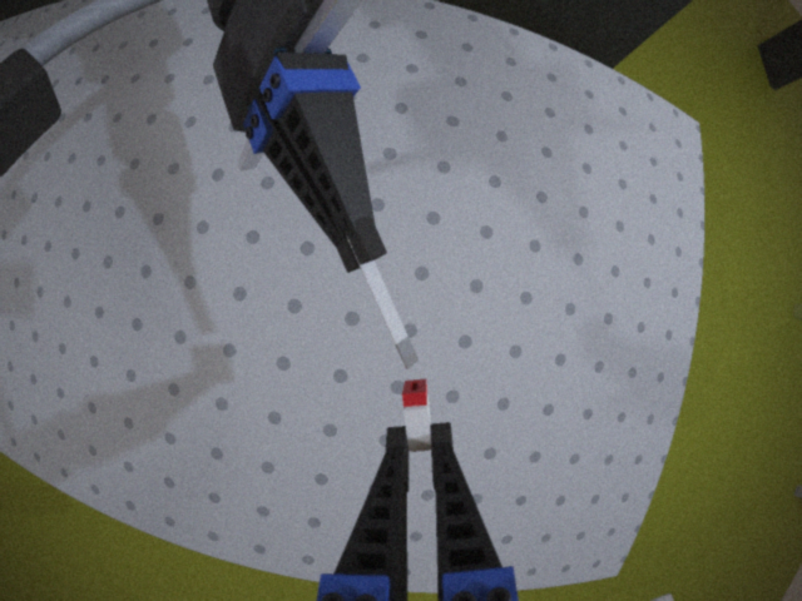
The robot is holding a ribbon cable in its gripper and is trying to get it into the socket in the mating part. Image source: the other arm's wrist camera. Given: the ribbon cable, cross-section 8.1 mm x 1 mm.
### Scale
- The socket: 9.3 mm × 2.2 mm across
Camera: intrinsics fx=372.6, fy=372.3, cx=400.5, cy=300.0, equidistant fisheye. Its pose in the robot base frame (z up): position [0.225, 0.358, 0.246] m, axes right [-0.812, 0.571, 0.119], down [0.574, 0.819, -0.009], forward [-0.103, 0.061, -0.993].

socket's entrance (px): [414, 385]
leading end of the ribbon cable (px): [412, 364]
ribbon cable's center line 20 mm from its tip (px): [390, 315]
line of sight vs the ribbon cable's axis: 78°
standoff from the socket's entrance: 0.0076 m
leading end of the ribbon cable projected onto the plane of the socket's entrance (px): [414, 384]
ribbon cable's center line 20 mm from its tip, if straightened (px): [406, 310]
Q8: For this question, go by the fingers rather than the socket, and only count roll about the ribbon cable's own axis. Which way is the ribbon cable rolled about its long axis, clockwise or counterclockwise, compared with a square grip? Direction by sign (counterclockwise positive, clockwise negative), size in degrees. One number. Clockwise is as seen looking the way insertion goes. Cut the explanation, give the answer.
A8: +16
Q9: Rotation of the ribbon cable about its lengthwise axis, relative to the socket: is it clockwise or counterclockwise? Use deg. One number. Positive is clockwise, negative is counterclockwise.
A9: +29
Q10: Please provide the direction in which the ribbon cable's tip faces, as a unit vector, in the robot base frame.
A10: [0.19, 0.98, 0.00]
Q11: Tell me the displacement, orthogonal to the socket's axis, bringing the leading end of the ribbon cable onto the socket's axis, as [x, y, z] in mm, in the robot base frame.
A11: [0.4, 0.0, 1.9]
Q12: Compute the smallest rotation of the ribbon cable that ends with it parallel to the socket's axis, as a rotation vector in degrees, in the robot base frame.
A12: [-5, 1, -17]
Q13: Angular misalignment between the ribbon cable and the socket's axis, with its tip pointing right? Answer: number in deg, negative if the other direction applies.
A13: +17
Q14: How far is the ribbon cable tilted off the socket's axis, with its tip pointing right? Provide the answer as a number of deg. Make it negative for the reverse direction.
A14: +17
